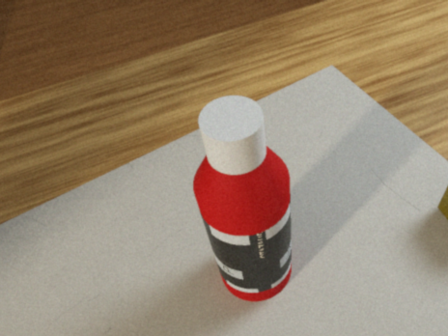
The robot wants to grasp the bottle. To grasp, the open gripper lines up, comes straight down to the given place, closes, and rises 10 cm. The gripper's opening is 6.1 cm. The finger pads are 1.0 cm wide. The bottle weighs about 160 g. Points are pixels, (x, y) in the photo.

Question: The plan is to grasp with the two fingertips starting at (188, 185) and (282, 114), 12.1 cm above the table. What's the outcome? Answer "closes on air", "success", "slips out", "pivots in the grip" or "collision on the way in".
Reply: success
